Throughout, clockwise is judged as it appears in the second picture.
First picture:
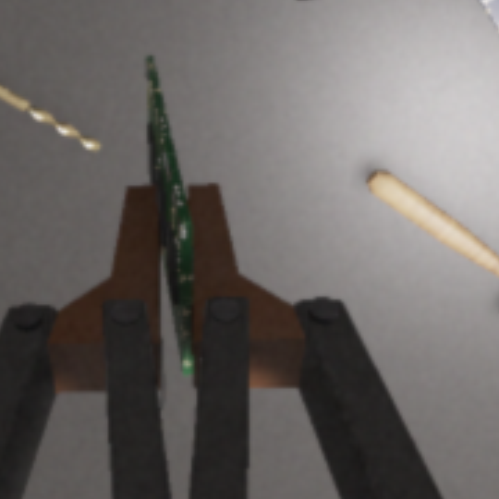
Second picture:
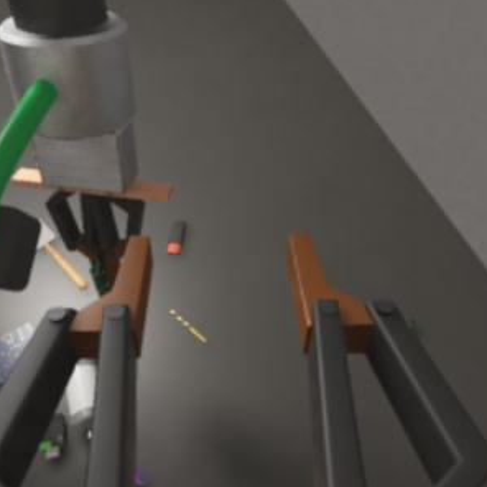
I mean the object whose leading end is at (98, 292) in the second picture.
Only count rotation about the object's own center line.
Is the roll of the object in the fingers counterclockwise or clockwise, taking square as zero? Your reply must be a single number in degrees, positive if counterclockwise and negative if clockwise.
7
